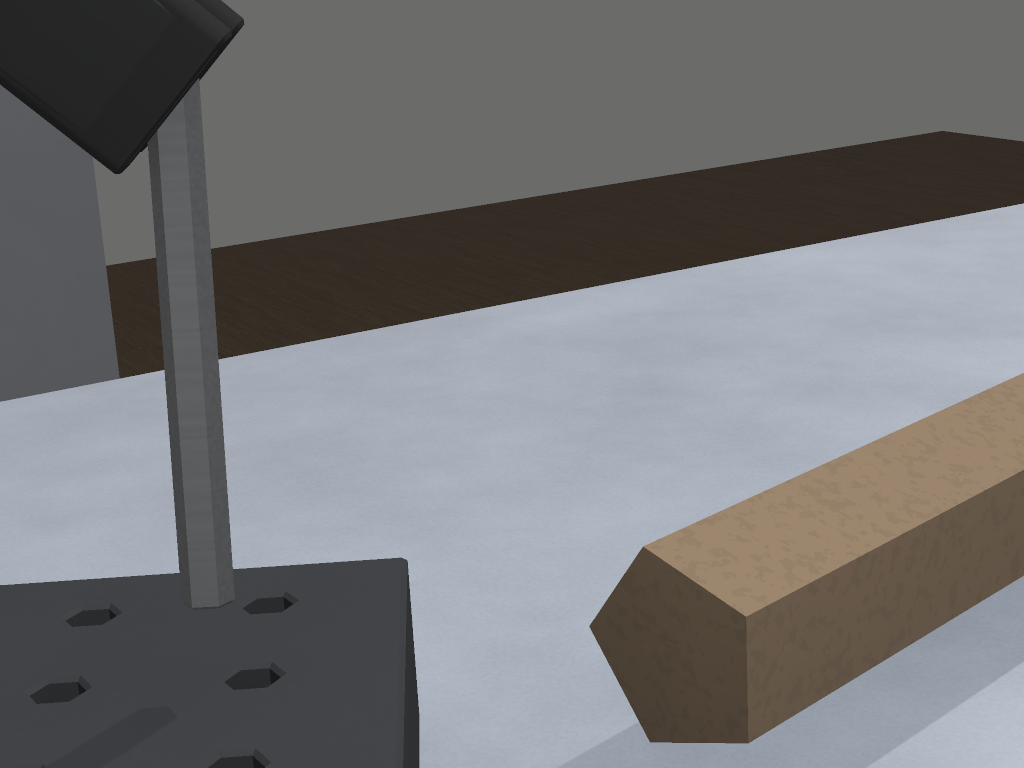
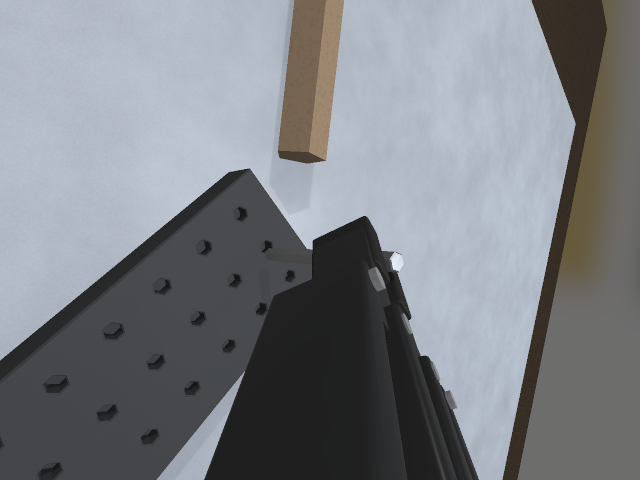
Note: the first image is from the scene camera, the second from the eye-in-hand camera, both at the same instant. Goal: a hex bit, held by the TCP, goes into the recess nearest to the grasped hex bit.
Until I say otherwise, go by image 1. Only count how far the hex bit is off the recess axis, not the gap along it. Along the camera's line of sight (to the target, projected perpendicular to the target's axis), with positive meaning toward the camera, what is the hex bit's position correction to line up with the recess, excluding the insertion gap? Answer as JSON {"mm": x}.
{"mm": 2}

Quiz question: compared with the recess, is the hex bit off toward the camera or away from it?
Away from it

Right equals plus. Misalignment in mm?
-5 mm

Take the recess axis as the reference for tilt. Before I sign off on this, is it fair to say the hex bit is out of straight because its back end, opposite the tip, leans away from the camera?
Yes

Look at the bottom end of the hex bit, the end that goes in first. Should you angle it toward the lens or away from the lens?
away

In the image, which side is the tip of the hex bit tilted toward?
Left

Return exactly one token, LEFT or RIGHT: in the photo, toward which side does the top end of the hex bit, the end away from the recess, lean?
RIGHT
